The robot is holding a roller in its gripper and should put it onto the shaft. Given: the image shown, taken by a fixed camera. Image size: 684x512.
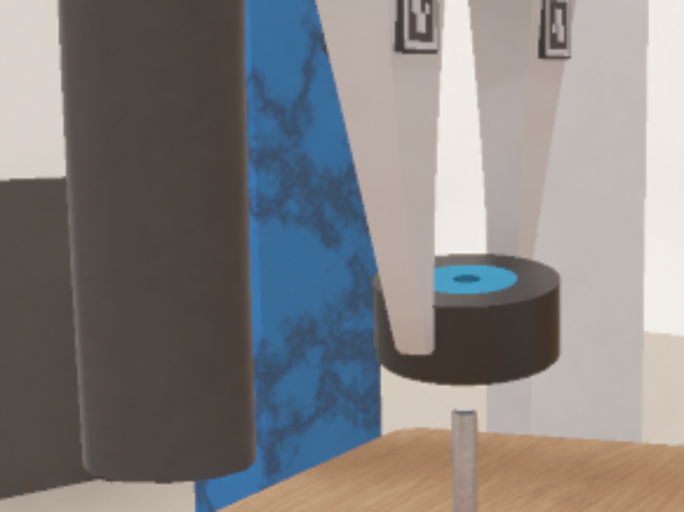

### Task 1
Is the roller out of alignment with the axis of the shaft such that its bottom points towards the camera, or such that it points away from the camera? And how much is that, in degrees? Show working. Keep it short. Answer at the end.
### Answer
If it were straight, the roller would be seen about 81° from end-on
It's seen about 71° from end-on
Its top leans 81 - 71 = 10° towards the camera, so its bottom points away from the camera
Answer: away, 10°
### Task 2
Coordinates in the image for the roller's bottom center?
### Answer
(468, 355)
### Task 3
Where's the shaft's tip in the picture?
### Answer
(464, 409)
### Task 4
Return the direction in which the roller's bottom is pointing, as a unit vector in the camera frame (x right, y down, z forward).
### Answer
[0.00, 0.91, 0.41]
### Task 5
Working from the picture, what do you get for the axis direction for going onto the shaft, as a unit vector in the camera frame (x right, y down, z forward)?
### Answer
[0.00, 0.97, 0.24]
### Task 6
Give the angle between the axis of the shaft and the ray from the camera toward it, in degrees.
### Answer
79°
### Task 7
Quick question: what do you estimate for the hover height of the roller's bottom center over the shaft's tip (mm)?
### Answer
13.7 mm
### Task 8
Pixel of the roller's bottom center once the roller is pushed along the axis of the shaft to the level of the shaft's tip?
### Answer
(469, 409)
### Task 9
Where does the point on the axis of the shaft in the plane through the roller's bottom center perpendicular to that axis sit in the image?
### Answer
(463, 355)
